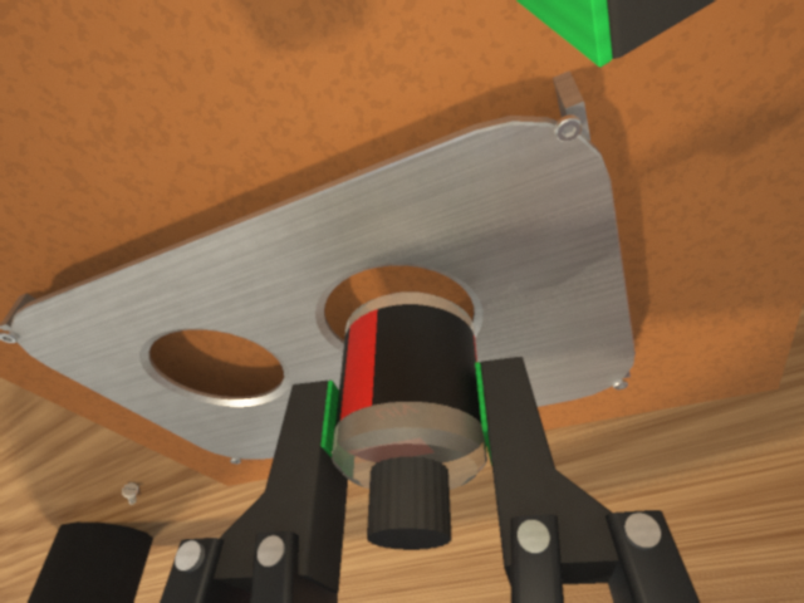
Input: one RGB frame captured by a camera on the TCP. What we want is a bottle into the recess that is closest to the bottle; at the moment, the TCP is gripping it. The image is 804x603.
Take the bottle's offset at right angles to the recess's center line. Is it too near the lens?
Yes
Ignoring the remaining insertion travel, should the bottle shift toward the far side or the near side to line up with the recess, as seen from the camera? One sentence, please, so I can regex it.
It should shift toward the far side.
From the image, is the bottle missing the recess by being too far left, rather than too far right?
No
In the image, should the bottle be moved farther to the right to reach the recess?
No
